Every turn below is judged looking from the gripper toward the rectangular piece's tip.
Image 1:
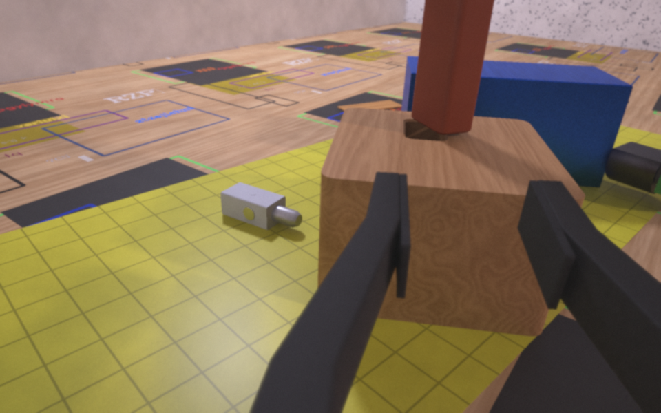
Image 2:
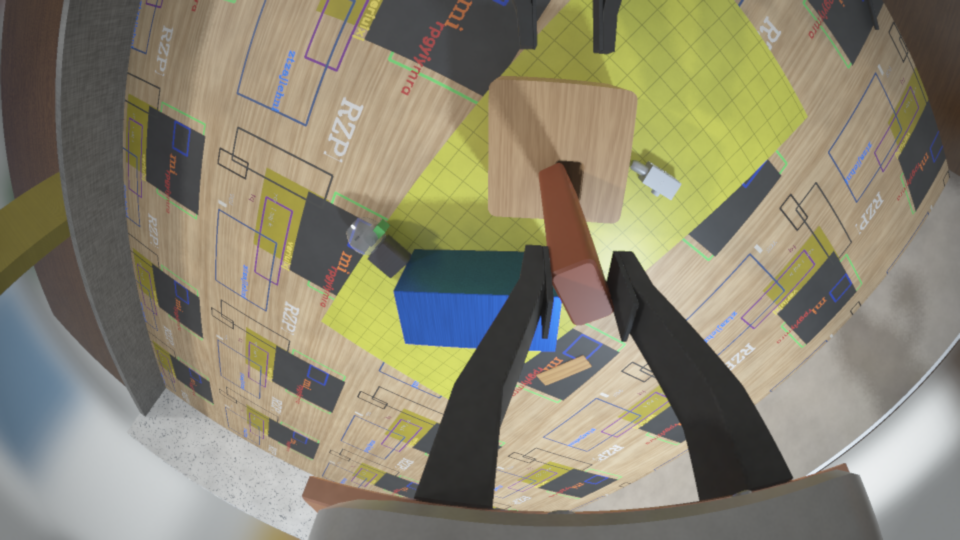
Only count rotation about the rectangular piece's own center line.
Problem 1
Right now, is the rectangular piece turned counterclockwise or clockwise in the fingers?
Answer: Counterclockwise
